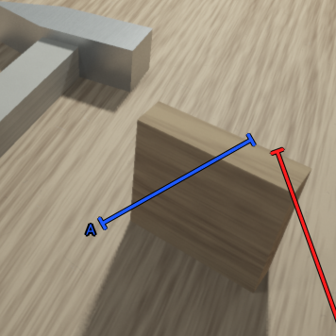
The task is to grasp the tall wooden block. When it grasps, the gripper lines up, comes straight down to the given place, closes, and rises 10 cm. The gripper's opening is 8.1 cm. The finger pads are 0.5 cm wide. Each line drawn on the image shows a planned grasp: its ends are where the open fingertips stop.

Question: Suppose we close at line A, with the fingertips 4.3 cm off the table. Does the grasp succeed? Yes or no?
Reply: Yes
